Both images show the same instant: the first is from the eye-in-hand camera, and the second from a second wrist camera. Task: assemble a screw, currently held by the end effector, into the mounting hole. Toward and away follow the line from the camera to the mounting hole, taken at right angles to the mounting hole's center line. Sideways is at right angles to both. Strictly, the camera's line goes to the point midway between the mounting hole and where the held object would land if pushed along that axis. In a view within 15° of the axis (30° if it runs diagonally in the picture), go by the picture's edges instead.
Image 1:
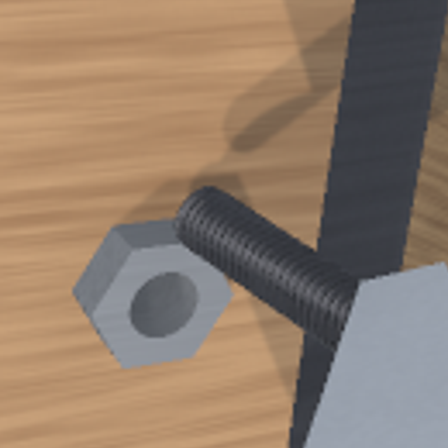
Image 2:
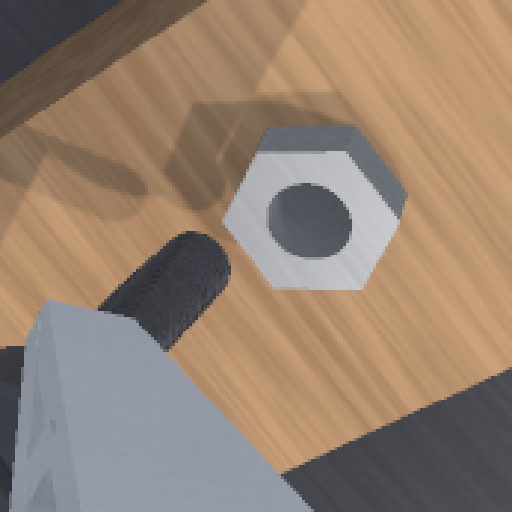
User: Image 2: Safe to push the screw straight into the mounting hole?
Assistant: No. Tilt the screw's back end 9.2° right and 4.4° away from the camera, pivoting on its leading end. Shift the screw 7 mm right and 7 mm toward the camera. Then slide it straight in.
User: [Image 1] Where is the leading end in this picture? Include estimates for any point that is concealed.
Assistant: [201, 216]
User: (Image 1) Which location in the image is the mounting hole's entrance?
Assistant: [164, 305]
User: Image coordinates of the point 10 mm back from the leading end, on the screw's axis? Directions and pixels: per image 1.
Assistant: [272, 265]
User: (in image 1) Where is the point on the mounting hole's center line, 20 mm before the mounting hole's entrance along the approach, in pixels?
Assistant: [269, 428]
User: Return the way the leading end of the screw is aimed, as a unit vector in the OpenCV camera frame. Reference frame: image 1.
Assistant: [-0.70, -0.35, 0.62]
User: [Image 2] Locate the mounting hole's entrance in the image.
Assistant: [309, 222]
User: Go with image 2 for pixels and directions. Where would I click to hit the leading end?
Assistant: [197, 264]
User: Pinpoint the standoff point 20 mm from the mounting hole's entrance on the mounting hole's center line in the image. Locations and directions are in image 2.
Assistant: [254, 361]
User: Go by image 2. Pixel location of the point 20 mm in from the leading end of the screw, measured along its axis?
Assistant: [93, 368]
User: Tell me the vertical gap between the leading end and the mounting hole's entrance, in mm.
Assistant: 1 mm
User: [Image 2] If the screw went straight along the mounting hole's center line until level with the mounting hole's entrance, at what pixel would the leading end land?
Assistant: [202, 254]
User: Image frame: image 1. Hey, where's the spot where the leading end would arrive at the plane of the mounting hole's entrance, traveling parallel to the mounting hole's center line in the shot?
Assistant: [193, 208]
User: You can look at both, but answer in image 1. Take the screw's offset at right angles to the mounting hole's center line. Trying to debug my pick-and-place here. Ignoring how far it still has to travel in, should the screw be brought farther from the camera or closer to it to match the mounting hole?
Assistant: Farther
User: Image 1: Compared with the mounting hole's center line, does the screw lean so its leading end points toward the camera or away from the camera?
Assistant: toward
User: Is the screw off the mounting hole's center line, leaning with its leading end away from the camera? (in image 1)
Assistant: no
